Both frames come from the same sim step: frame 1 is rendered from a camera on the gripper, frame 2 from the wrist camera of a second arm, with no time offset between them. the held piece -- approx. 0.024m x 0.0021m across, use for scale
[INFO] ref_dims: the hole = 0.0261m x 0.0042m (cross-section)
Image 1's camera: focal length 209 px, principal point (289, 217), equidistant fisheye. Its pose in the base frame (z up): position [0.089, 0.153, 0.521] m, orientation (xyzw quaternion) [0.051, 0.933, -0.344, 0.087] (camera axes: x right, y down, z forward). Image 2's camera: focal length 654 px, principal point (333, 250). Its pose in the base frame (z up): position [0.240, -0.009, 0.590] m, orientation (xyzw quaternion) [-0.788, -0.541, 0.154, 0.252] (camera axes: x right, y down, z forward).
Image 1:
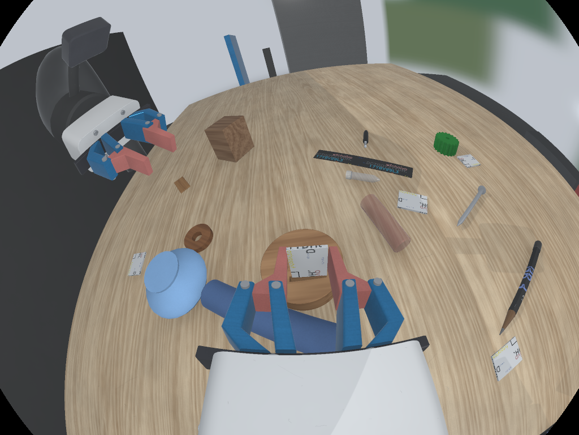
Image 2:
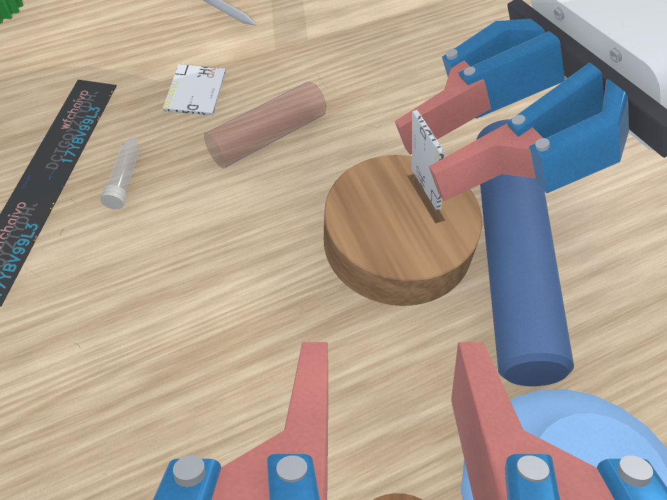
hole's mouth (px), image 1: (307, 276)
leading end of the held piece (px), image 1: (309, 275)
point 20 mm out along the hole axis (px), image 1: (303, 264)
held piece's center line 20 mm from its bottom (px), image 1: (308, 259)
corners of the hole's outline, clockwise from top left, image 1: (289, 276), (325, 271), (326, 276), (289, 281)
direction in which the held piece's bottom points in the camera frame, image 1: [0.12, 0.72, 0.69]
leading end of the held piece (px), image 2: (426, 189)
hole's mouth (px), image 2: (425, 197)
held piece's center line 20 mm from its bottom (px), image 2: (427, 153)
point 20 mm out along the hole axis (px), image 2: (433, 163)
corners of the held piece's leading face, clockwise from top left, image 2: (411, 170), (416, 168), (441, 209), (436, 211)
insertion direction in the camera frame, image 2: [-0.03, 0.56, 0.83]
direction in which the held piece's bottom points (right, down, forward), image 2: [0.09, 0.59, 0.80]
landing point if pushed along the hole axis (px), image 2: (425, 193)
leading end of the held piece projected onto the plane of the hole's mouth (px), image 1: (309, 277)
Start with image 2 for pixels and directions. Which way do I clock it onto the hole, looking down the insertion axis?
Counterclockwise
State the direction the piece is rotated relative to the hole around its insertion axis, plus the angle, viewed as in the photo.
clockwise, 2°
